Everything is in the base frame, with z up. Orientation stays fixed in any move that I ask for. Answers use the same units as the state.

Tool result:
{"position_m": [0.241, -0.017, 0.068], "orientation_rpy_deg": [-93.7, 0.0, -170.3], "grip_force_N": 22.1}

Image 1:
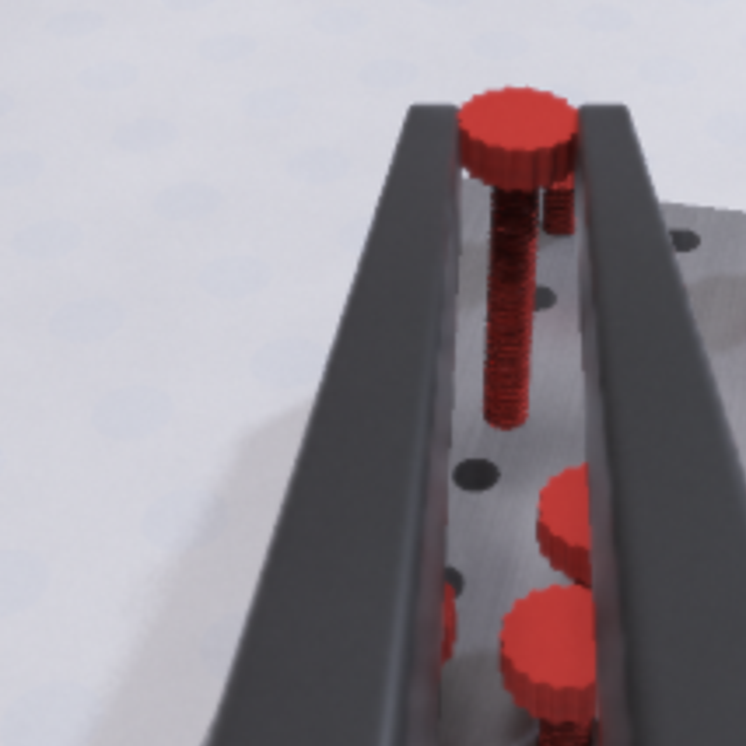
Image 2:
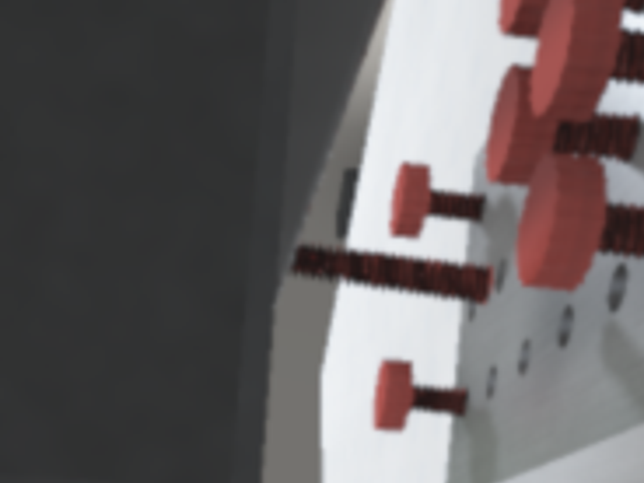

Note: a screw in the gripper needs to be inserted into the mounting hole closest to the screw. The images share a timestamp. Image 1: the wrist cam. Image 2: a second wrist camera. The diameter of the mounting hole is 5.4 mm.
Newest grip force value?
22.1 N

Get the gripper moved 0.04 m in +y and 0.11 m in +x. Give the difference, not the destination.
[0.110, 0.040, 0.000]

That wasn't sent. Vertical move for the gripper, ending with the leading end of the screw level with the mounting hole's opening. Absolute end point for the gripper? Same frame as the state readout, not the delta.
[0.241, -0.017, 0.058]
